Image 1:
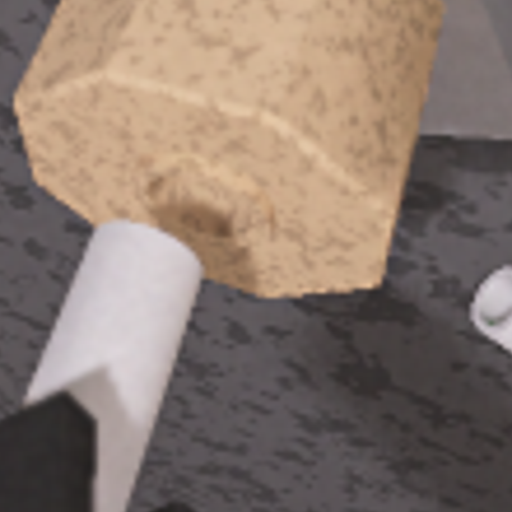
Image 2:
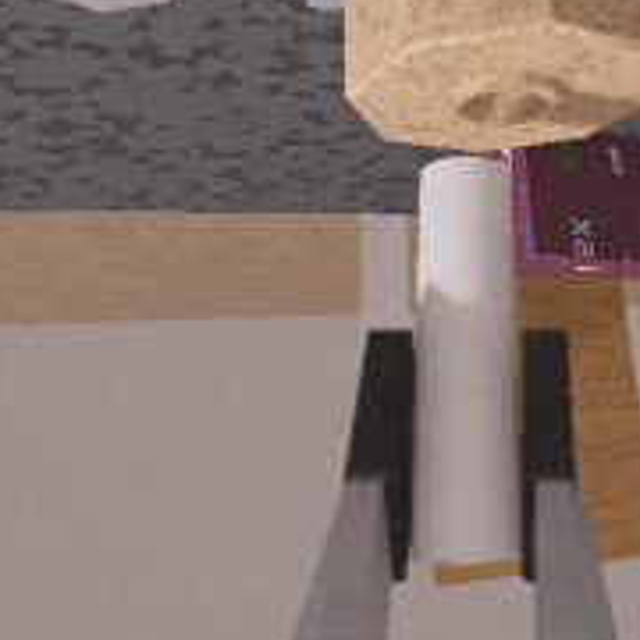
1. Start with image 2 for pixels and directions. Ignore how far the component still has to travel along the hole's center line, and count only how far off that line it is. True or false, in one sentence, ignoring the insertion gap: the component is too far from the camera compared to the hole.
False, it is not too far from the camera.

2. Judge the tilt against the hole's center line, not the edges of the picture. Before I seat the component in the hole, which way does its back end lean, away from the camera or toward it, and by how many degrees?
Toward the camera, by 4 degrees.

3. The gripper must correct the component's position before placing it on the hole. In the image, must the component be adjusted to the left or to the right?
To the right

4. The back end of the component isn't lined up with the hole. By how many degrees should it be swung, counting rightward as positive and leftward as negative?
+3°

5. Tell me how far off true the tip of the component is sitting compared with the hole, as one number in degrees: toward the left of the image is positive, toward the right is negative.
-3°

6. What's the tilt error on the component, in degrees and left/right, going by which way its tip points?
3° right
